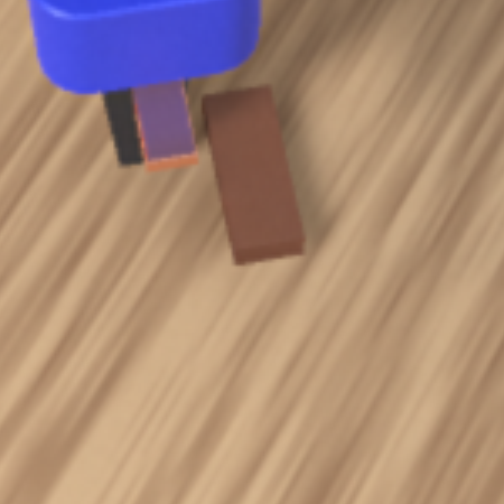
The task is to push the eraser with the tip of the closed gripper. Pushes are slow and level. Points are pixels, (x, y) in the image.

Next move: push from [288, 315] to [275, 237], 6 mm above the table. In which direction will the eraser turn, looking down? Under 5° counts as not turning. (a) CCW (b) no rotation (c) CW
b
